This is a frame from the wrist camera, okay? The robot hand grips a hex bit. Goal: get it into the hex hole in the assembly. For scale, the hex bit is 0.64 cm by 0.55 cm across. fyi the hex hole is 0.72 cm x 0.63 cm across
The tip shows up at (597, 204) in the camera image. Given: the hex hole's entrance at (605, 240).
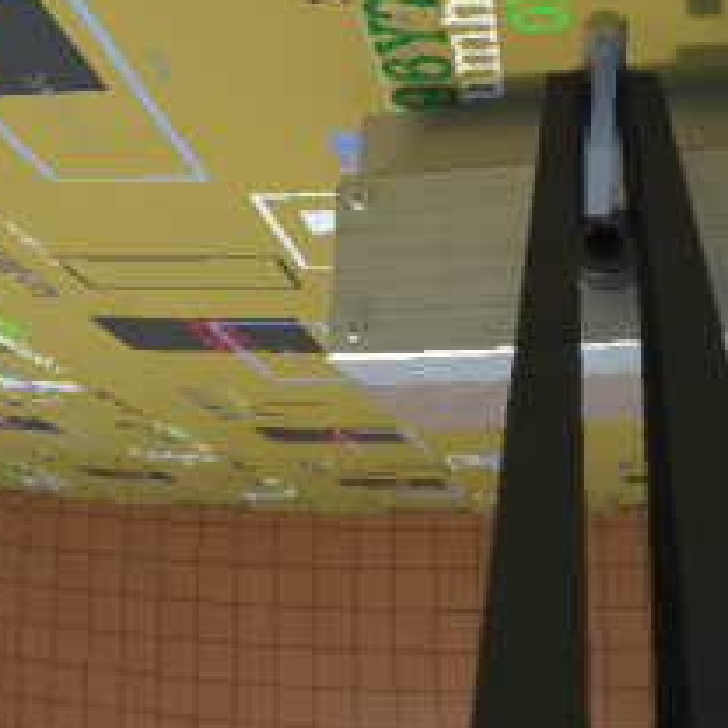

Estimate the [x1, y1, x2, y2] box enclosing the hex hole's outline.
[585, 223, 625, 258]
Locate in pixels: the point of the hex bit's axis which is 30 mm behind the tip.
(604, 64)
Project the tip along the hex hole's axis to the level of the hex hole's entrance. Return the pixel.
(604, 226)
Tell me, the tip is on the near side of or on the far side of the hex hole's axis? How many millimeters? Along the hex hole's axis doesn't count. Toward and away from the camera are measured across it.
far side, 2.6 mm
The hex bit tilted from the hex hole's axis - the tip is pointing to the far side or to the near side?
near side
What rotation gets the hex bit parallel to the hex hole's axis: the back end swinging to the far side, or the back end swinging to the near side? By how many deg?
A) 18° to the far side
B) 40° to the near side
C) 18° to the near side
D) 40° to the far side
C
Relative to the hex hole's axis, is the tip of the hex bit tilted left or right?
left
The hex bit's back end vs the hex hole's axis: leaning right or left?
right
